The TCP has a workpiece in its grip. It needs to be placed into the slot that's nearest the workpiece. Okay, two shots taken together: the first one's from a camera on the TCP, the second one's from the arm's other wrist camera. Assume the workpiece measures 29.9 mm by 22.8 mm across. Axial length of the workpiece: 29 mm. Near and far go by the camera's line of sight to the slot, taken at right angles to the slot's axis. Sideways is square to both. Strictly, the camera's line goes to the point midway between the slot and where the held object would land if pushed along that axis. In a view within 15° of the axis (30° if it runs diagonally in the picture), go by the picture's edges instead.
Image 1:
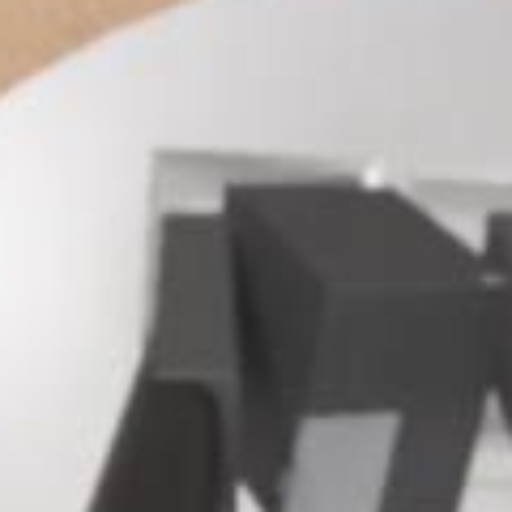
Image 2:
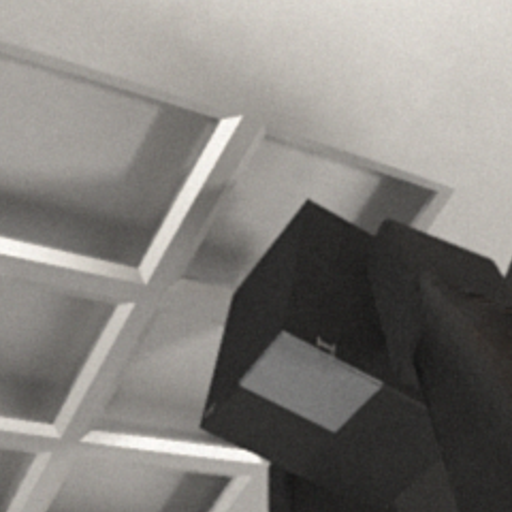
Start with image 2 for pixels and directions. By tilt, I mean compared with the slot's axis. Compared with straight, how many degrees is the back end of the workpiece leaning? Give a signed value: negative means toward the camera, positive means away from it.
-14°
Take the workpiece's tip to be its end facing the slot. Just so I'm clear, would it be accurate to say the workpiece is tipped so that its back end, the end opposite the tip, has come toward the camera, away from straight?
Yes
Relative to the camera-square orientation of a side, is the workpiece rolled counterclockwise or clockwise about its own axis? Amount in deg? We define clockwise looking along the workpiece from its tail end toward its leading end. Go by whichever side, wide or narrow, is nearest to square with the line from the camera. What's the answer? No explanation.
28 degrees clockwise
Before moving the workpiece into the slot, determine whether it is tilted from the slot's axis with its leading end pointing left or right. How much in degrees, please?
23 degrees right
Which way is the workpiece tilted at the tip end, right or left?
Right
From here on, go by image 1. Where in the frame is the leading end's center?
(287, 294)
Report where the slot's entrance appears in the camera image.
(261, 299)
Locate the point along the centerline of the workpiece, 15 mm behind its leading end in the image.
(341, 350)
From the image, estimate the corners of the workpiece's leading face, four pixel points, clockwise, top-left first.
(224, 181), (391, 184), (344, 394), (185, 402)
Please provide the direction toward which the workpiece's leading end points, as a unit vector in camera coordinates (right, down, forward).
[-0.35, -0.37, 0.86]
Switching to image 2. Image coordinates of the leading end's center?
(352, 292)
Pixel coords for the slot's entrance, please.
(315, 237)
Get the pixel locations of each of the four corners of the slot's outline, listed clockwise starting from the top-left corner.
(267, 137), (441, 195), (354, 320), (182, 282)
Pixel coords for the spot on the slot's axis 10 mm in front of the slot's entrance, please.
(337, 276)
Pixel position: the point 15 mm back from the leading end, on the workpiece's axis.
(343, 359)
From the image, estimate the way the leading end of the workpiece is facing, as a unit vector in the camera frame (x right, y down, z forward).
[0.15, -0.65, 0.74]
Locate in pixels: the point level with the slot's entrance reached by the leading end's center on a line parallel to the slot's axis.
(320, 238)
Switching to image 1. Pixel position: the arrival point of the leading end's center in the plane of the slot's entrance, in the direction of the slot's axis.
(261, 291)
